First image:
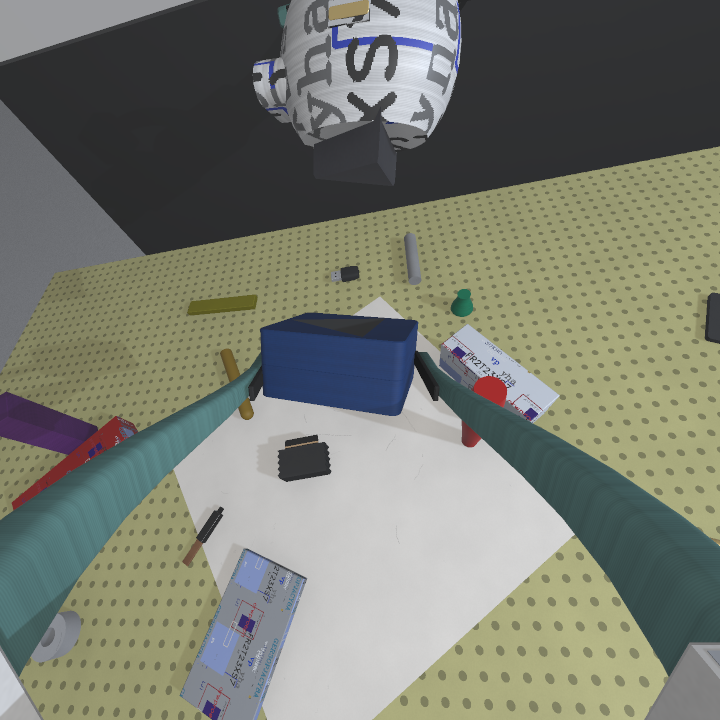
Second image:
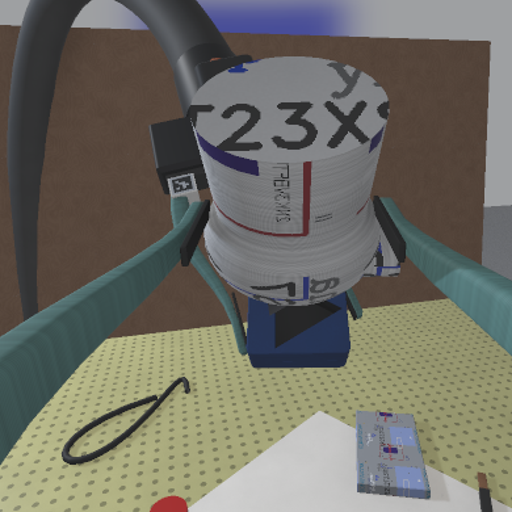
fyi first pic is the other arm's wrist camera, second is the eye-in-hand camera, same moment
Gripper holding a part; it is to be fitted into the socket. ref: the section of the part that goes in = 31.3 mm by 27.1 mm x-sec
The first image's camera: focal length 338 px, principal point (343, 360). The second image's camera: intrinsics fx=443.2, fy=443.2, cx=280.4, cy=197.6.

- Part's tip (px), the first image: (361, 176)
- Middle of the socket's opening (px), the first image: (346, 324)
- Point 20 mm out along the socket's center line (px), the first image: (347, 268)
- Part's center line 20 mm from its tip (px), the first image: (364, 110)
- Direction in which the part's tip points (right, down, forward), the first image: [-0.03, 0.97, 0.26]
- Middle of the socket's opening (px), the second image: (297, 309)
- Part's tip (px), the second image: (293, 277)
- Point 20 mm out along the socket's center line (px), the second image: (297, 292)
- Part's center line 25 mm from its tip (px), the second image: (292, 247)
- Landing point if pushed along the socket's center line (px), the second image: (294, 324)
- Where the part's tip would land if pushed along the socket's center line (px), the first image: (356, 321)
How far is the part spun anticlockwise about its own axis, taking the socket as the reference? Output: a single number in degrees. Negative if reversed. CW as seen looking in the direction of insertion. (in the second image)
0
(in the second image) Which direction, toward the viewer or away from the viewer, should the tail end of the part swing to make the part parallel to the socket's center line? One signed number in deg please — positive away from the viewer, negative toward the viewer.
2
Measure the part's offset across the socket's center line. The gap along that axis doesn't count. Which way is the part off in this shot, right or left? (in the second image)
It's off to the left.
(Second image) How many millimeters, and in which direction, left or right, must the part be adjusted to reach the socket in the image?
1.7 mm, right
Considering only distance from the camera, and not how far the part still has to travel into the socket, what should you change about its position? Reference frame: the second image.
Move it farther from the camera
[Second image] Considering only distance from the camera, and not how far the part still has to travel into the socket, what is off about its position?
It is too close to the camera
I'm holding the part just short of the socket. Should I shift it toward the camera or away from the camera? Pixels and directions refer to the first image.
I should shift it toward the camera.
